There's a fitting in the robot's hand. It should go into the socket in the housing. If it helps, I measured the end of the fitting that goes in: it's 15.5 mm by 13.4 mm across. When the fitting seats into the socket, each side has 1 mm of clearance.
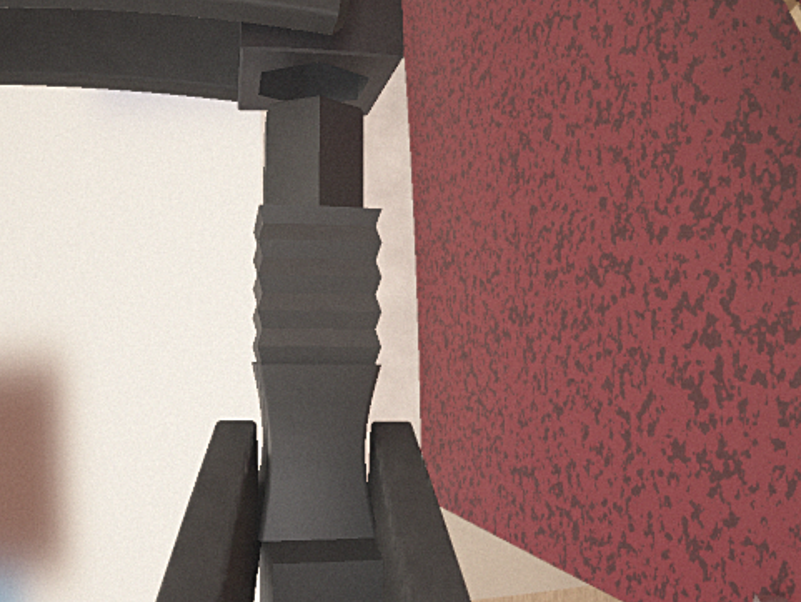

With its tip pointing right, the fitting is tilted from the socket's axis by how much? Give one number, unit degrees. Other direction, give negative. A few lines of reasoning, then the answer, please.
Tip at (312, 114)
50 mm back along its center line: (310, 462)
If it were straight, that would be at (311, 462)
The difference has a component of 1.7 px left
At about 7.09 px/mm, that's 1.7 / 7.09 = 0.2 mm
Its rear end leans asin(0.2 / 50) = 0° that way
So: 0

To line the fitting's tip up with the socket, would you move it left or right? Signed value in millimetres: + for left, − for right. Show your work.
Tip at (312, 114), socket at (312, 85)
Gap along the axis ≈ 4.8 mm
Pushed straight in, it lands at (312, 84)
Its miss has a component of 0.7 px right
Scale that way ≈ 6.87 px/mm
Offset = 0.7 / 6.87 = 0.1 mm
So: 0.1

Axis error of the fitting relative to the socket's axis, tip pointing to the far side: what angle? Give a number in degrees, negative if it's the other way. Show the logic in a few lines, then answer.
If it were straight, the fitting would be seen about 70° from end-on
It's seen about 70° from end-on
Its rear end leans 70 - 70 = 0°
So: 0
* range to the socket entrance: 10.2 cm
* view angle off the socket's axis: 67 degrees
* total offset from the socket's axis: 0.6 mm
